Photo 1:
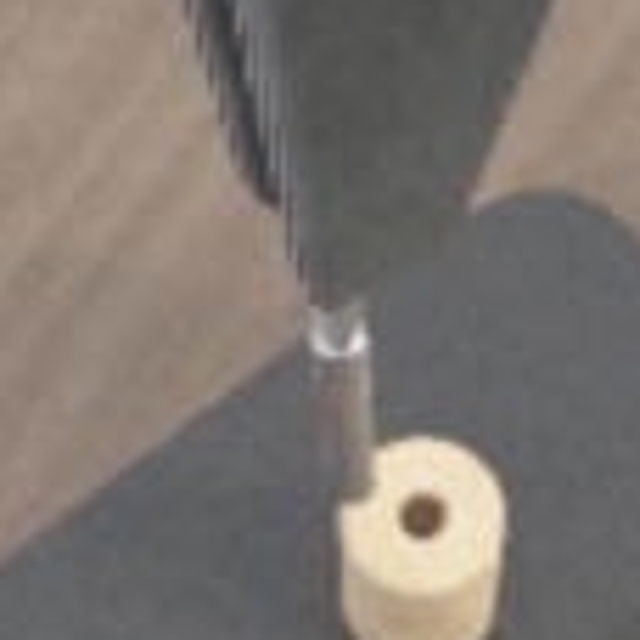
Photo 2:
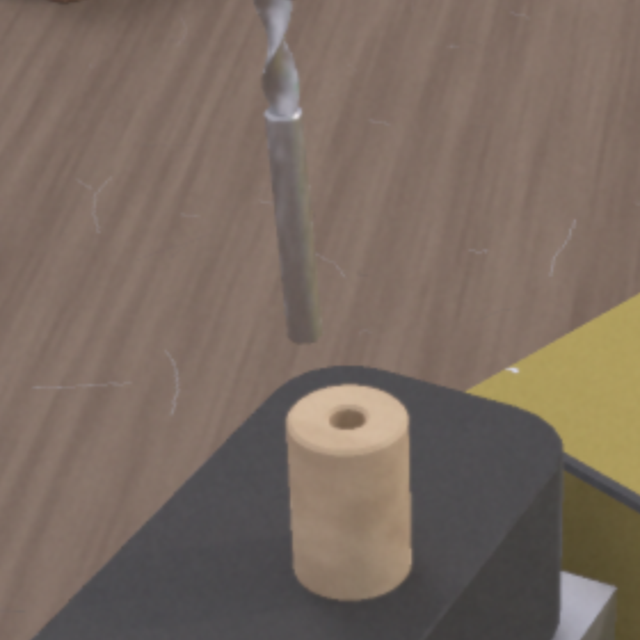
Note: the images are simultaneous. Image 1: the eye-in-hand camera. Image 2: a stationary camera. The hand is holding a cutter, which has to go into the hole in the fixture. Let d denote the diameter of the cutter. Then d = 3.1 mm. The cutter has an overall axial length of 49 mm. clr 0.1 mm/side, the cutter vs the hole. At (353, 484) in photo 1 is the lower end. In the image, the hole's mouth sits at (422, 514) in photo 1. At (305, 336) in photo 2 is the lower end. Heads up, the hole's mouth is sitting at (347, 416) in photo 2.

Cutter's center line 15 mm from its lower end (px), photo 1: (343, 384)
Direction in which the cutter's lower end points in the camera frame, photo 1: [0.04, 0.31, 0.95]
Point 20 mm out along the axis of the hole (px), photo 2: (340, 228)
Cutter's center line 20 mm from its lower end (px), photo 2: (285, 133)
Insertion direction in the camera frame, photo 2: [-0.05, 0.82, 0.56]
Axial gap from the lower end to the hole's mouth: 11 mm
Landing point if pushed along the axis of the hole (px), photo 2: (310, 441)
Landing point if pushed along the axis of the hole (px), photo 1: (354, 544)
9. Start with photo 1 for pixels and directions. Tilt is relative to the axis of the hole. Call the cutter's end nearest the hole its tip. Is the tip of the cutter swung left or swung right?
It's swung right.
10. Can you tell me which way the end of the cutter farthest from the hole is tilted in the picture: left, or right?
Left
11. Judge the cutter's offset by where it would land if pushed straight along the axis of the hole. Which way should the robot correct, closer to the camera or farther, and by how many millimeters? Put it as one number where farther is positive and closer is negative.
+2 mm
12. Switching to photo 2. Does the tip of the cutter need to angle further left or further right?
Further left
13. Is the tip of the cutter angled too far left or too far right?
Too far right
